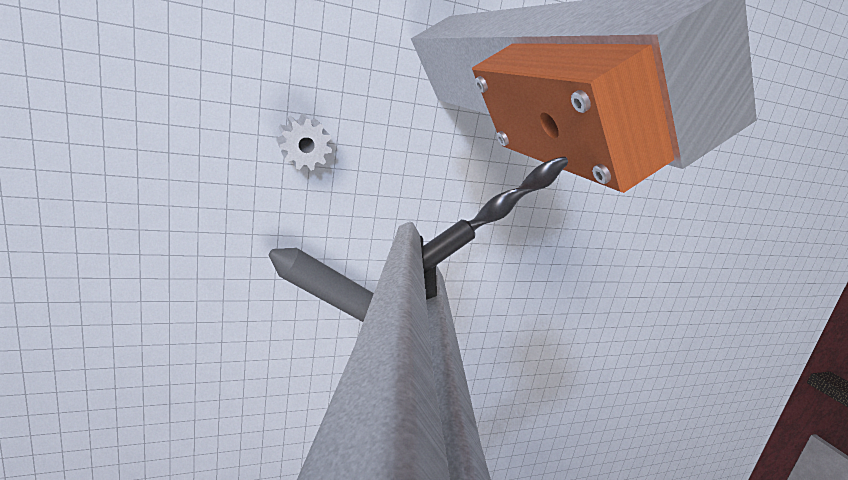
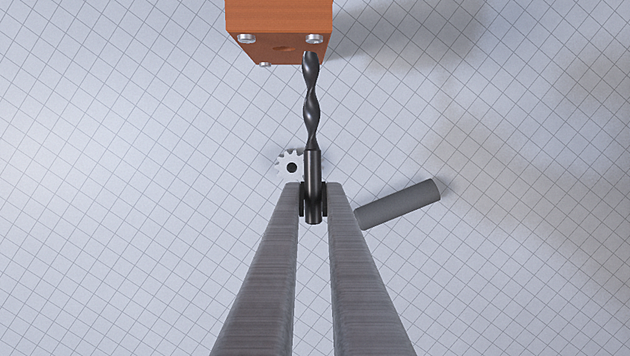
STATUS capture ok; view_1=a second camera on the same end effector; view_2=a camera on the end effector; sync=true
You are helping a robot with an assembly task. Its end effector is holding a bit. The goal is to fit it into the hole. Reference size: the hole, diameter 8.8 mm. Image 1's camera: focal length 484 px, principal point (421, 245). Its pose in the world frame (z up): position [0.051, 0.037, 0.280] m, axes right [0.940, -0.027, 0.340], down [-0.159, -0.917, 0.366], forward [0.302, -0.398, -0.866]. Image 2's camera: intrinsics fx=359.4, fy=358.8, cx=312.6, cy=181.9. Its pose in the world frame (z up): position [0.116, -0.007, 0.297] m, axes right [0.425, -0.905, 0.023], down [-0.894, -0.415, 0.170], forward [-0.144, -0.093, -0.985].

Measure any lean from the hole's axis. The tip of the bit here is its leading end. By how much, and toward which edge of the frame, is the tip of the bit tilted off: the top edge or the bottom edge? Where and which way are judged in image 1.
2° toward the top edge

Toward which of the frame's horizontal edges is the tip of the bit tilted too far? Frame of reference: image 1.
Toward the top edge

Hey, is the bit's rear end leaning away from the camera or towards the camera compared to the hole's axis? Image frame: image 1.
Towards

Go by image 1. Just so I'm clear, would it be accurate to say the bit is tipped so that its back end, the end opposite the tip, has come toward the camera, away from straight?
Yes

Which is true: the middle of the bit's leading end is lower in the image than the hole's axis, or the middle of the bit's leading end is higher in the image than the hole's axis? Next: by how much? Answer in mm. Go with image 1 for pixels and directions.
Lower, 11.6 mm

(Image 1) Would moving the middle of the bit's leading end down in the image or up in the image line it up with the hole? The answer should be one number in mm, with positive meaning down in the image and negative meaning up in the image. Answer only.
-11.6
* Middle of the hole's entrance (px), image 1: (549, 125)
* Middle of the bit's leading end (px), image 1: (563, 162)
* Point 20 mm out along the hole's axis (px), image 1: (494, 159)
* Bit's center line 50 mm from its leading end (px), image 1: (428, 256)
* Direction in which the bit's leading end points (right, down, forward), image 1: [0.81, -0.56, 0.14]
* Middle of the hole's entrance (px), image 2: (283, 48)
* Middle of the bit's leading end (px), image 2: (310, 52)
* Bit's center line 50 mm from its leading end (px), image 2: (312, 187)
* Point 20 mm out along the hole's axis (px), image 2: (284, 102)
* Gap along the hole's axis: 2.4 mm
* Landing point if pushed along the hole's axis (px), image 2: (310, 45)
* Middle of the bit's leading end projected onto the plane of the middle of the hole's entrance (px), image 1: (569, 158)

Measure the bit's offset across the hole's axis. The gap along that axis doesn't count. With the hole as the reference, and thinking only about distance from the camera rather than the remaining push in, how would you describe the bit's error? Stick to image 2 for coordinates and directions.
Closer to the camera than the target

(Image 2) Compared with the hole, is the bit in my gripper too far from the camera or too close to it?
It's too close to the camera.
